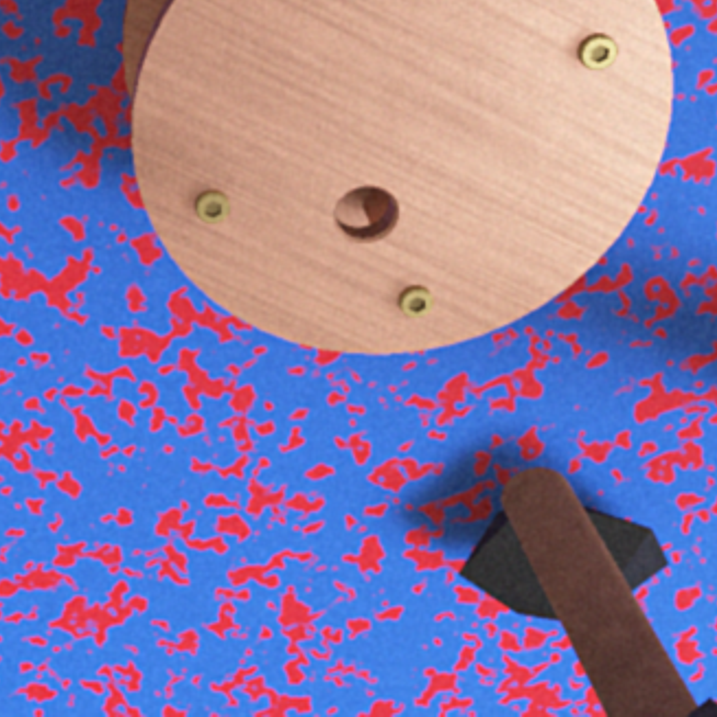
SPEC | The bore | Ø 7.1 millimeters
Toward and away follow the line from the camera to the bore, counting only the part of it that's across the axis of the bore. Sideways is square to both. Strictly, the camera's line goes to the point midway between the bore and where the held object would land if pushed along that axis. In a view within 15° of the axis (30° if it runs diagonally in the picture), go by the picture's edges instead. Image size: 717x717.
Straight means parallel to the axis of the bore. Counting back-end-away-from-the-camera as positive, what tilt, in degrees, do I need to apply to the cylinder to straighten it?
2 degrees

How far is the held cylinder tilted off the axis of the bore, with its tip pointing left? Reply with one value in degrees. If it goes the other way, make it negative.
+1

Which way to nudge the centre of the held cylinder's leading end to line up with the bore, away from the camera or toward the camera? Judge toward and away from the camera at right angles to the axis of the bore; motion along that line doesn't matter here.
Toward

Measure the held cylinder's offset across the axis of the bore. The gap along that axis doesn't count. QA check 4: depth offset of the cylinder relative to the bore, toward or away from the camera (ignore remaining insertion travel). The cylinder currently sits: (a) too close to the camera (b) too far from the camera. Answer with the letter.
b

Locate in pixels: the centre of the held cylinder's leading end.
(535, 495)

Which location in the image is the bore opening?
(366, 214)

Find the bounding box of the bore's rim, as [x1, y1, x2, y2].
[336, 189, 395, 240]

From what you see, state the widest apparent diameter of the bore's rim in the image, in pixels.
59 px

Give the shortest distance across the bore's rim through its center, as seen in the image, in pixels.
50 px

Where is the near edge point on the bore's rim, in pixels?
(355, 191)

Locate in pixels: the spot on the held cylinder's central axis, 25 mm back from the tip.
(646, 702)

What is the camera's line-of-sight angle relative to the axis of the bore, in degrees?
30°

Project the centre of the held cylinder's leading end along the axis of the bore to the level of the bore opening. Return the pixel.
(420, 261)

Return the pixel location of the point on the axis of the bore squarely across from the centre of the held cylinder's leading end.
(464, 437)

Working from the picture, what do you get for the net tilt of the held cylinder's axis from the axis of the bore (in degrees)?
3°

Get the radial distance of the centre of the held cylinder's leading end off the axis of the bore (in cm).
0.98 cm
